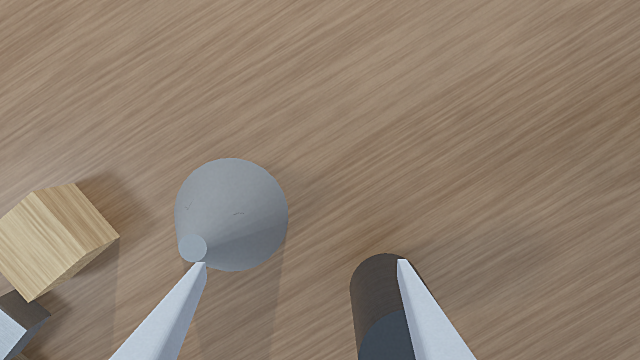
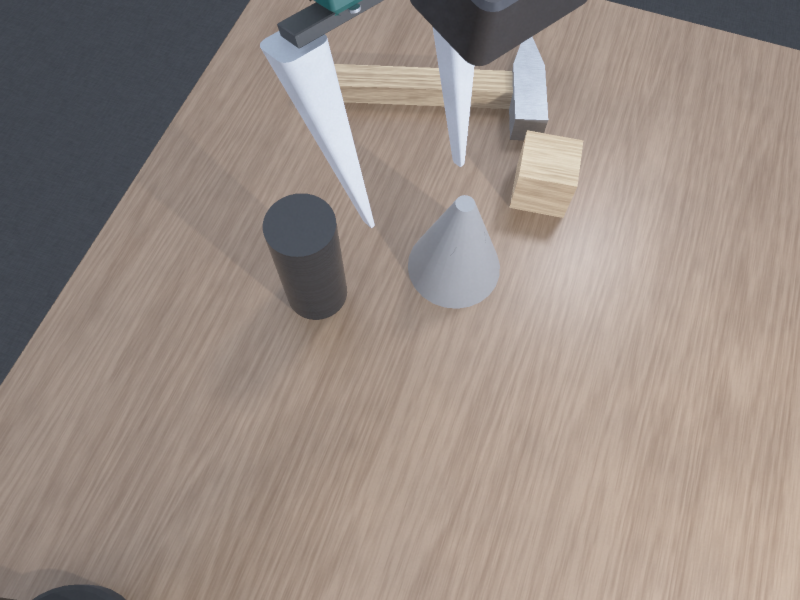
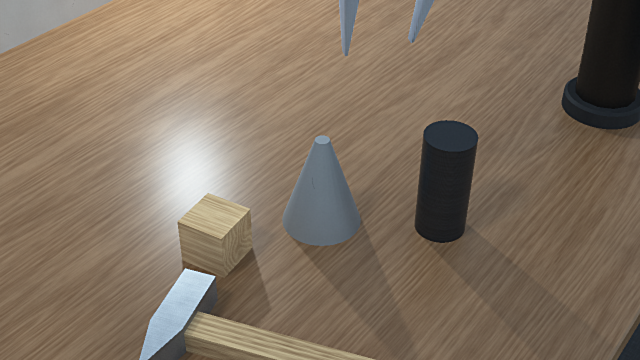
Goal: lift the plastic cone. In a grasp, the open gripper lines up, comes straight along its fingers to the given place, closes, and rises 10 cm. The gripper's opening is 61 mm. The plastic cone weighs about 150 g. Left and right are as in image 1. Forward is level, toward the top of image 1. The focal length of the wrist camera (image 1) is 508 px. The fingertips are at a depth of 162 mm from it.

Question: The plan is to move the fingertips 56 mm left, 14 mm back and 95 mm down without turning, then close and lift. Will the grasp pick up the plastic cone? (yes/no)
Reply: yes
